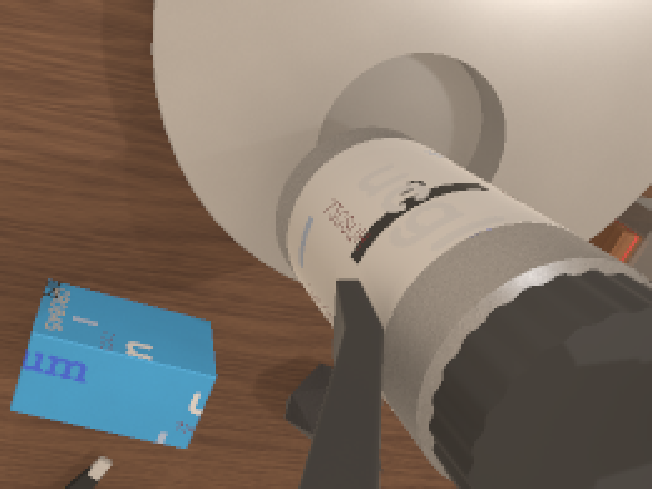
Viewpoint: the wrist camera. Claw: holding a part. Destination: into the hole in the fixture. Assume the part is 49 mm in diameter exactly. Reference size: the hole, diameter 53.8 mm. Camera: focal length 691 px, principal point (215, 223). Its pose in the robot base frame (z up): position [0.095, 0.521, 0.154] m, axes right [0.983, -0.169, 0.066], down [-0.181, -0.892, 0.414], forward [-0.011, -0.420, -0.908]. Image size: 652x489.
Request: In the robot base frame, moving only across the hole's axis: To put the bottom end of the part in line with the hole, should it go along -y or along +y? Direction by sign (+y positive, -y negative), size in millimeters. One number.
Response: +12.6
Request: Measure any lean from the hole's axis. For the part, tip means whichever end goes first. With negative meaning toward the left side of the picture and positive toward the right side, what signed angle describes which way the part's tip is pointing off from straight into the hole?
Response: -9°
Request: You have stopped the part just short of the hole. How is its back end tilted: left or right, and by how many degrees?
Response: Right, 9°
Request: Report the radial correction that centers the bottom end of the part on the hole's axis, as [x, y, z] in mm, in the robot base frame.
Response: [18.1, 12.6, 0.0]
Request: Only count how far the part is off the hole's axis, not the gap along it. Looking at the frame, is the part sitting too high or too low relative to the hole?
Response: Too low
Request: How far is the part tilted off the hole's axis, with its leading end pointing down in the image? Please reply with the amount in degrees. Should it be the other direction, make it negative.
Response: +1
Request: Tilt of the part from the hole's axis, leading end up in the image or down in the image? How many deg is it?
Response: down, 1 degree
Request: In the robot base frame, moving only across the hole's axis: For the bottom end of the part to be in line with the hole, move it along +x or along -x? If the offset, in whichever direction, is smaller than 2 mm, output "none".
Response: +x
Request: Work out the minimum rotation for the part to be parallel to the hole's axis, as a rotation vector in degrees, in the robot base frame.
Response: [-1, -9, 0]
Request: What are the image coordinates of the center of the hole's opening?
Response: (411, 149)
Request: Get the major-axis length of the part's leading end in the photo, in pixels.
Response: 162 px
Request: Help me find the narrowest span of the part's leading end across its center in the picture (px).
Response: 135 px
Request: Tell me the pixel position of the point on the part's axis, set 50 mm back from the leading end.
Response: (450, 296)
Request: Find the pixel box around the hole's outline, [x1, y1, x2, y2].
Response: [316, 52, 505, 235]
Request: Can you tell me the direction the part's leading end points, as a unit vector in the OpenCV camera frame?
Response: [-0.22, -0.39, 0.89]
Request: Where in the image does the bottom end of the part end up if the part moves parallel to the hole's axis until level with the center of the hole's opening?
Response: (351, 201)
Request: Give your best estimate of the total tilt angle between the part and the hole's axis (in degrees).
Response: 9 degrees
